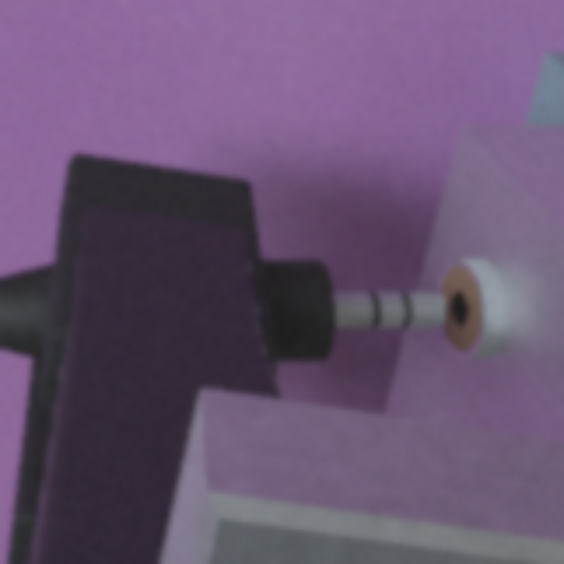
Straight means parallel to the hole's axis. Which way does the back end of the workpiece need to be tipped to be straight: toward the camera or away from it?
The back end needs to be tipped toward the camera.
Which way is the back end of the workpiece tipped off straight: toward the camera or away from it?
The back end is tipped away from the camera.
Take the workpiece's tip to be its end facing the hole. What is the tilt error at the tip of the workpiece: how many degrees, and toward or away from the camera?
6° toward the camera
